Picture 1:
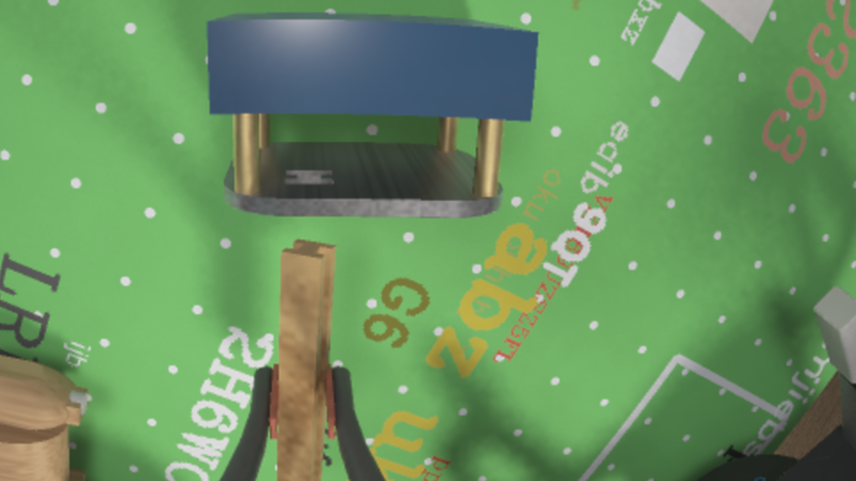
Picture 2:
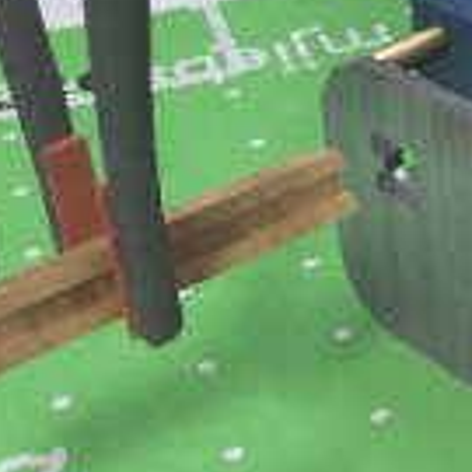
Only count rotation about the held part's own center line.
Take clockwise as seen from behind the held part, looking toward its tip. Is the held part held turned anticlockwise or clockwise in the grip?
anticlockwise
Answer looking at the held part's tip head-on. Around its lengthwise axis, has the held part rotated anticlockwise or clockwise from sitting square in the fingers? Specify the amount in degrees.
clockwise, 22.5°
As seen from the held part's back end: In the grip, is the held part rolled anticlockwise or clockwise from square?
anticlockwise
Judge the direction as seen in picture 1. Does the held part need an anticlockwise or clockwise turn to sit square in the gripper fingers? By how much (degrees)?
anticlockwise, 22.5°
